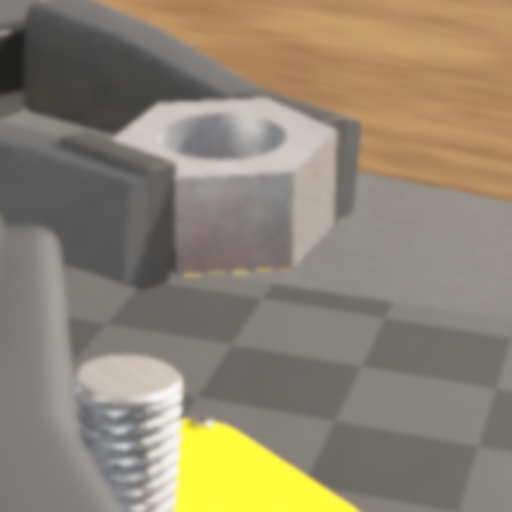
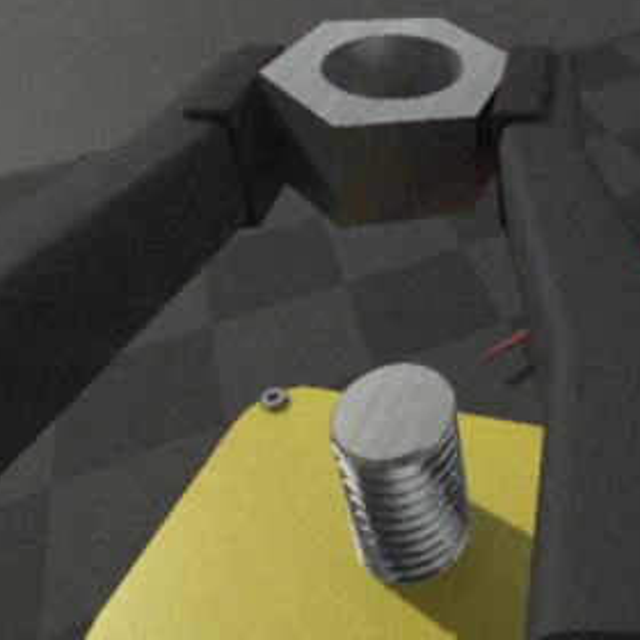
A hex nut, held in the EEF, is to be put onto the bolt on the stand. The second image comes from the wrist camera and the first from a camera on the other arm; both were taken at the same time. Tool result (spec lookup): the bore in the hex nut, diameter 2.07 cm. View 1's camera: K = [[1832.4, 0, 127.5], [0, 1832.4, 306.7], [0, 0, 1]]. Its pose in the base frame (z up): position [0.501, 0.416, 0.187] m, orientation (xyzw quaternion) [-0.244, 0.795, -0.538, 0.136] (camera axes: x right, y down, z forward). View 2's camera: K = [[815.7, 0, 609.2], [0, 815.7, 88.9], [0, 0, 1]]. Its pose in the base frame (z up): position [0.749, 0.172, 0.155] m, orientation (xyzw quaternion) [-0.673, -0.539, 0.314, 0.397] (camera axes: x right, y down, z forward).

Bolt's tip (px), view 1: (128,375)
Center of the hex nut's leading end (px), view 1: (223,231)
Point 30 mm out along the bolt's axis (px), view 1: (136,219)
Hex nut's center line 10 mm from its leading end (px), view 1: (223,175)
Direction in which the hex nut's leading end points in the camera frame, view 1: [0.03, 0.89, 0.45]
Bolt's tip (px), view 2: (392,408)
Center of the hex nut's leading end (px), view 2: (395,159)
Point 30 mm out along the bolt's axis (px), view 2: (365,262)
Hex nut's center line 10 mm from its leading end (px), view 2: (394,105)
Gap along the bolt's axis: 33.6 mm
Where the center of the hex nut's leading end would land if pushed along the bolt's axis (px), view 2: (418,315)
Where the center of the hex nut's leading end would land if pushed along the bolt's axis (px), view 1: (210,413)
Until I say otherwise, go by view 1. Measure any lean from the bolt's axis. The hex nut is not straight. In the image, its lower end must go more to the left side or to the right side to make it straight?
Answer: left
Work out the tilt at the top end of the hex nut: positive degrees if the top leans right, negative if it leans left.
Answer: -4°
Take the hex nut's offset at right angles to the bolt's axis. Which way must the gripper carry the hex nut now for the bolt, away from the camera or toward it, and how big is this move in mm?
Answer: Away from the camera, 13.6 mm.
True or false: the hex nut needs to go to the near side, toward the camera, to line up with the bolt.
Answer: False
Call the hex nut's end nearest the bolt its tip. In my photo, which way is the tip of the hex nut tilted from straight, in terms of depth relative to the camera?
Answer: Away from the camera
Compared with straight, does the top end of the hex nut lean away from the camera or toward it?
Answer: toward
